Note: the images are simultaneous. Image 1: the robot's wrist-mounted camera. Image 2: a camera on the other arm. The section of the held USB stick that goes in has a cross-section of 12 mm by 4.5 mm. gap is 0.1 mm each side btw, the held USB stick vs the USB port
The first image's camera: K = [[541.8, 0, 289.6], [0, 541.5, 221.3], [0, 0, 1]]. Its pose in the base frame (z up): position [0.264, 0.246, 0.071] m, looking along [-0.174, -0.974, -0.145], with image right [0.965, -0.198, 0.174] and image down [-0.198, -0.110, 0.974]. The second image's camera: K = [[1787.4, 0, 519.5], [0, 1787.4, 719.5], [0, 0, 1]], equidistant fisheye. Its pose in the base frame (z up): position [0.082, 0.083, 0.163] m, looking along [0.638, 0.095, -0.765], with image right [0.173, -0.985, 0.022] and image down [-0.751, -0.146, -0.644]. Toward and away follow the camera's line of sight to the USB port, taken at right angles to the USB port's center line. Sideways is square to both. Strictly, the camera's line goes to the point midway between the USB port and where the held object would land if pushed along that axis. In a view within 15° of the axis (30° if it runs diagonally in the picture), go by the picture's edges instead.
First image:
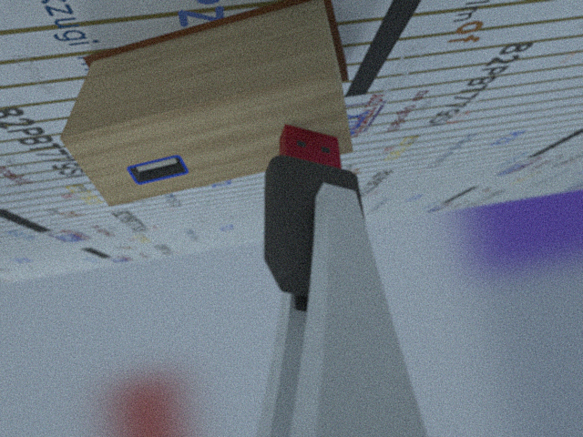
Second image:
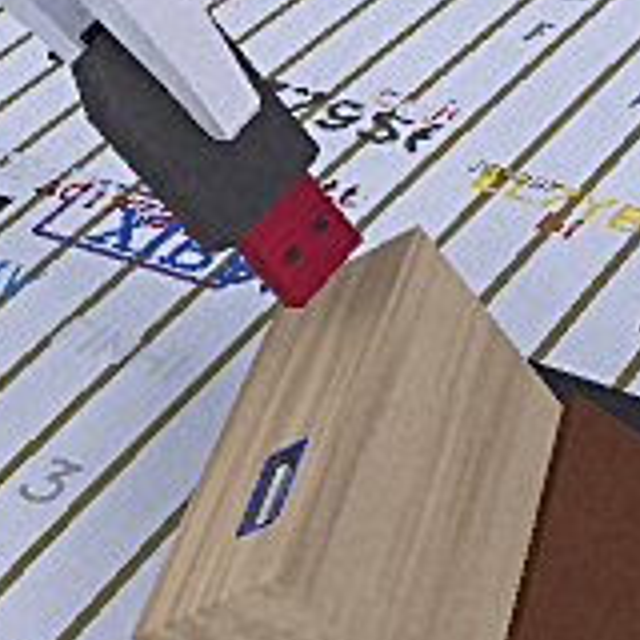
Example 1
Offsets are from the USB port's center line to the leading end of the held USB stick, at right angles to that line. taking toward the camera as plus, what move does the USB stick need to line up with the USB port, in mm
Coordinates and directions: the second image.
+30 mm
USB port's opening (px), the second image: (272, 487)
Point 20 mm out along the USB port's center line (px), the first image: (144, 234)
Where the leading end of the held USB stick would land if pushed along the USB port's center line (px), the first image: (307, 128)
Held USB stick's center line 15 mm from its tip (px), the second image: (248, 183)
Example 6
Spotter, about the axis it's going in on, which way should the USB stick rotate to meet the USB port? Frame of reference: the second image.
Counterclockwise
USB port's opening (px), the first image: (157, 170)
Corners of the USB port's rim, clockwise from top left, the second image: (271, 457), (303, 442), (273, 519), (240, 533)
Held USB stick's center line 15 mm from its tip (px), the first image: (312, 185)
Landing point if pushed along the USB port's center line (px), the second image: (342, 294)
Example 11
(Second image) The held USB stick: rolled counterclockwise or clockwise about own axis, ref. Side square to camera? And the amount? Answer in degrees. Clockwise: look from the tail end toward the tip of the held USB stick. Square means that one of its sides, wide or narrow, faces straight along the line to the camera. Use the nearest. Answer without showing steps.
Counterclockwise, 22 degrees
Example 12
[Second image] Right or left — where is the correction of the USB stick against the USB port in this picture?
Left
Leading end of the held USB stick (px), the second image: (325, 273)
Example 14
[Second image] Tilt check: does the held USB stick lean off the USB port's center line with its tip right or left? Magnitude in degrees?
0 degrees
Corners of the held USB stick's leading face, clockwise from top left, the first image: (285, 122), (338, 136), (330, 152), (278, 139)
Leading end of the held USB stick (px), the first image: (308, 137)
